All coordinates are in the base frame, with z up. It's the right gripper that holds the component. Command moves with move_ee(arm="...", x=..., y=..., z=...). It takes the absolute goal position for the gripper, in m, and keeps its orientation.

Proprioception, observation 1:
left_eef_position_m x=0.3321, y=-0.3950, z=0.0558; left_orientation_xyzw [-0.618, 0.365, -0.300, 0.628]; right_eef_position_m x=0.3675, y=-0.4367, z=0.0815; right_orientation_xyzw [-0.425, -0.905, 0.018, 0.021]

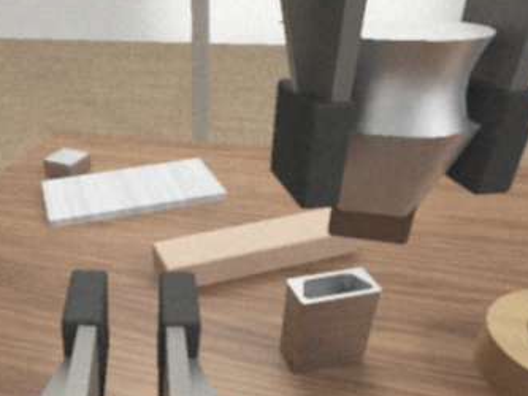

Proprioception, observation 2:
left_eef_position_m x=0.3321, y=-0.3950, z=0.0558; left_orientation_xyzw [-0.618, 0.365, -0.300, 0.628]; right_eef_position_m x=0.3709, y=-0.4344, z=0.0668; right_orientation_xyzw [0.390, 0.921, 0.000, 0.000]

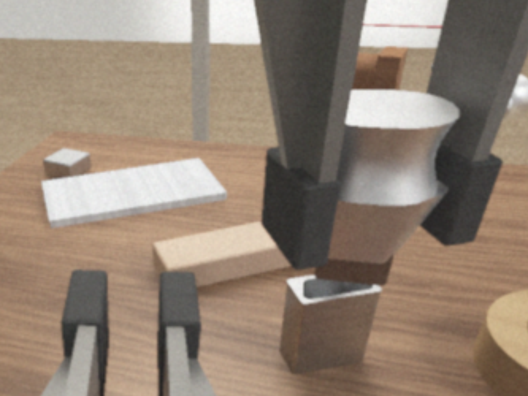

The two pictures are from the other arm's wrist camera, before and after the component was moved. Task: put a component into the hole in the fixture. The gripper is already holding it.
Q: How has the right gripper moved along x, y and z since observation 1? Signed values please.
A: x=0.0034, y=0.0023, z=-0.0147
